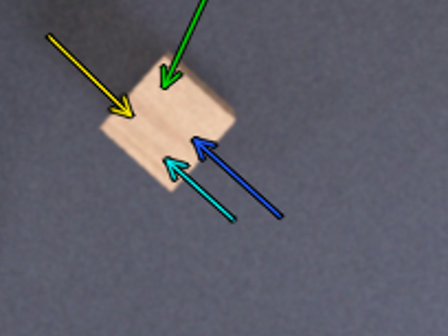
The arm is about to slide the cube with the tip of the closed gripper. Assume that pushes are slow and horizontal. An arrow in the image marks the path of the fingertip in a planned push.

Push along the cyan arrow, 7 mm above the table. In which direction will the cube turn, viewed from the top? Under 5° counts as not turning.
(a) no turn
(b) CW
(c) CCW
b
